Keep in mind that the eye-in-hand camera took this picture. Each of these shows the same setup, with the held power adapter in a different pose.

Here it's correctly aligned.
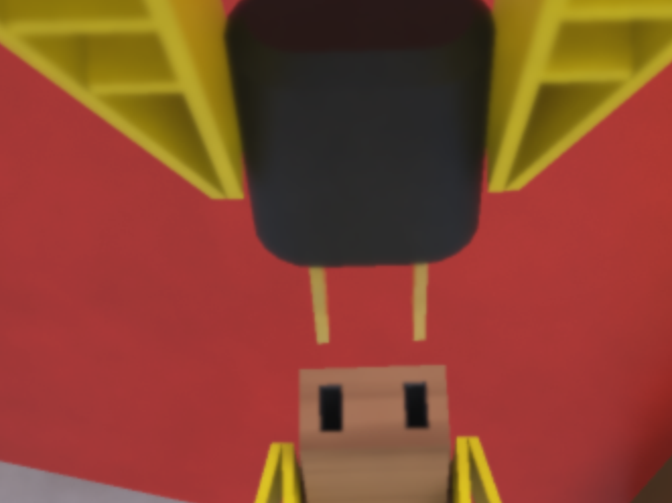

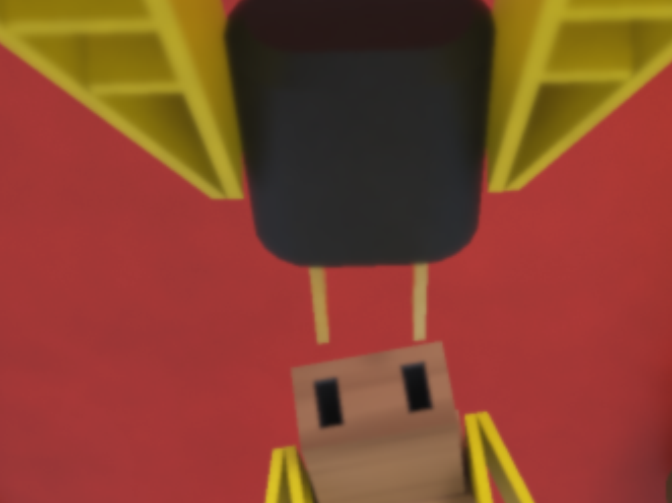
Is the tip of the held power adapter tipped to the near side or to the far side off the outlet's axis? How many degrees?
2° to the far side

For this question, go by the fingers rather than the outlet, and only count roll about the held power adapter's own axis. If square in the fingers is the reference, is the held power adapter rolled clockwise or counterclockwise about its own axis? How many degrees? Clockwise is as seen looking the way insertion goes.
0°

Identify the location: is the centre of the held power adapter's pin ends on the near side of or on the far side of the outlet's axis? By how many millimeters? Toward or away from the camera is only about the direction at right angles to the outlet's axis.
2.9 mm to the far side

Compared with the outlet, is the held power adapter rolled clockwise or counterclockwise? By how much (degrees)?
6° clockwise

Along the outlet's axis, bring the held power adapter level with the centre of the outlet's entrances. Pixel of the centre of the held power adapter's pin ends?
[380, 376]
